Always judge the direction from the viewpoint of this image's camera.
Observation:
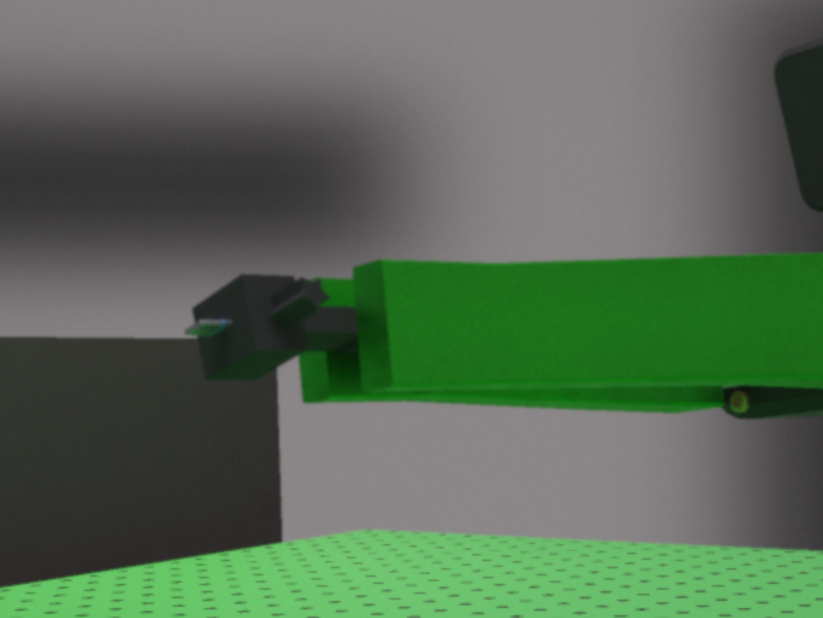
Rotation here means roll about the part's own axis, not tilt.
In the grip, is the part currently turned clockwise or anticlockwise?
Anticlockwise
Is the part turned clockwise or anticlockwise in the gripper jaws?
Anticlockwise
